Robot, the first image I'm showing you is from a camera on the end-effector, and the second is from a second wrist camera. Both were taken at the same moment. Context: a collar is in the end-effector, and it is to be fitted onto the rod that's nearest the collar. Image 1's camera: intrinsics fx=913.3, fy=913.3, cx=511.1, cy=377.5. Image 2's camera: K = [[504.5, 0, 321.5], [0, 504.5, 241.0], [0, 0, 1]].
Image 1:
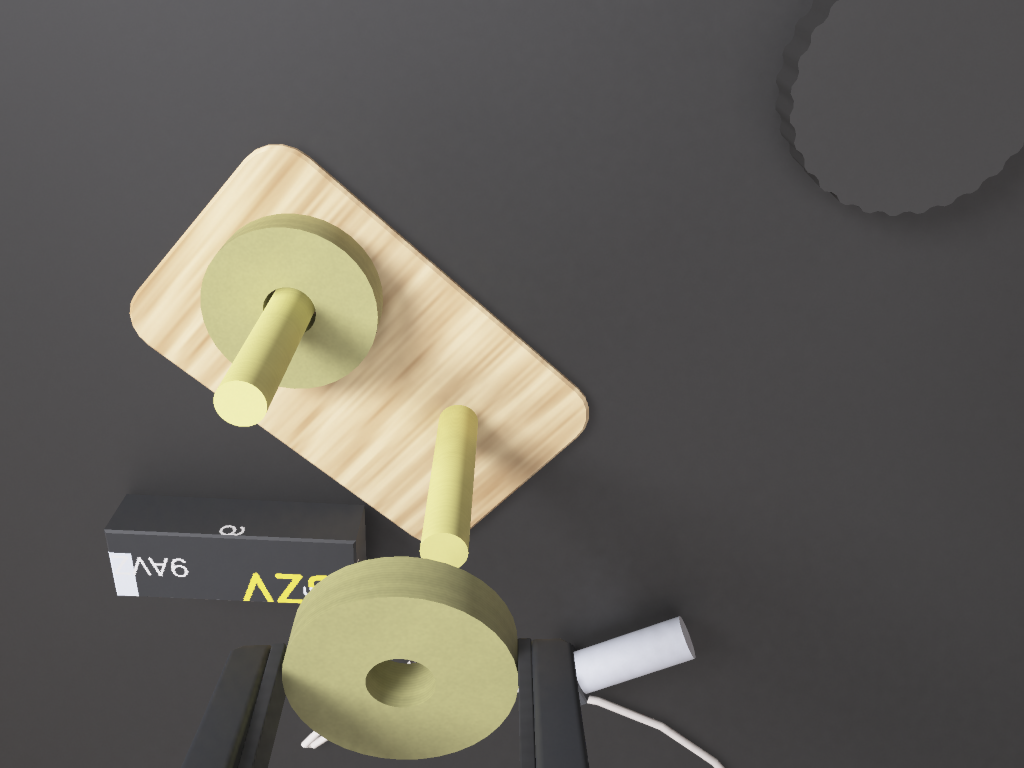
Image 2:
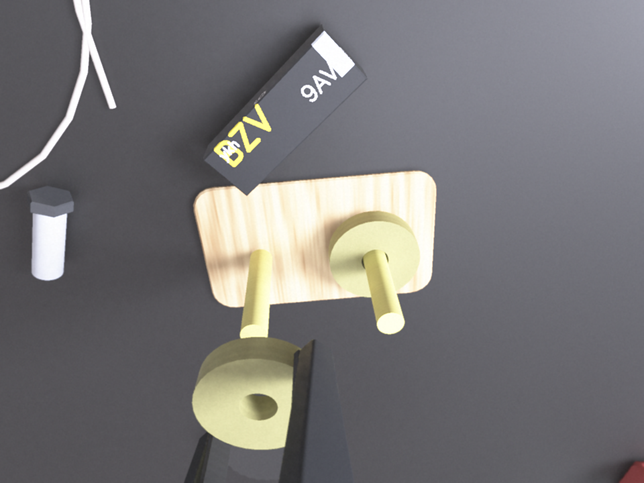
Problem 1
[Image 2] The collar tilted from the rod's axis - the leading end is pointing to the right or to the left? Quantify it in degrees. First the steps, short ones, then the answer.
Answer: Leading end at (261, 383)
10 mm back along its center line: (258, 408)
If it were straight, that would be at (259, 408)
The difference has a component of 1.4 px to the left
At about 3.4 px/mm, that's 1.4 / 3.4 = 0.4 mm
Its rear end leans asin(0.4 / 10) = 2° that way, so its leading end points to the right
=> 2° right
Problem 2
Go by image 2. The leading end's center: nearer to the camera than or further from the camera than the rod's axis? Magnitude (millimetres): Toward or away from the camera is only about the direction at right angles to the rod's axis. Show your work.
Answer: Image 2: leading end at (261, 383), rod at (253, 335)
Image 1: leading end at (405, 640), rod at (444, 552)
Let g be the gap along the axis, d the offset away from image 2's camera, and s the offset to the right in image 2
s ≈ 3.8 mm
In image 2 it looks 14.6 mm out along the axis: 0.67 g + 0.74 d - 0.01 s = 14.6
In image 1 it looks 15.5 mm out along the axis: 0.64 g - 0.52 d - 0.57 s = 15.5
Solving: g = 25.2 mm, d = -3.0 mm
=> 3.0 mm nearer
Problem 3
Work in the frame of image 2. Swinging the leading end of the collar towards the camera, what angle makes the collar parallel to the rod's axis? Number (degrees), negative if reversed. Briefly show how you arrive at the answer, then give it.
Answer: If it were straight, the collar would be seen about 47° from end-on
It's seen about 47° from end-on
Its rear end leans 47 - 47 = 0°
=> 0
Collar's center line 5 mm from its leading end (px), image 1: (403, 662)
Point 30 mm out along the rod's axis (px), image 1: (431, 666)
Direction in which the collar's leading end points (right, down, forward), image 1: [-0.01, -0.51, 0.86]
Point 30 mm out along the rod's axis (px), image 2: (247, 401)
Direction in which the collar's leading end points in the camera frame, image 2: [-0.01, -0.51, 0.86]
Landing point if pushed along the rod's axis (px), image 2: (265, 329)
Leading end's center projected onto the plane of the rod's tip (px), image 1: (419, 546)
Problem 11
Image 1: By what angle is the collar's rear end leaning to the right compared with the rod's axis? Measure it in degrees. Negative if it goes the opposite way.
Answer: 1
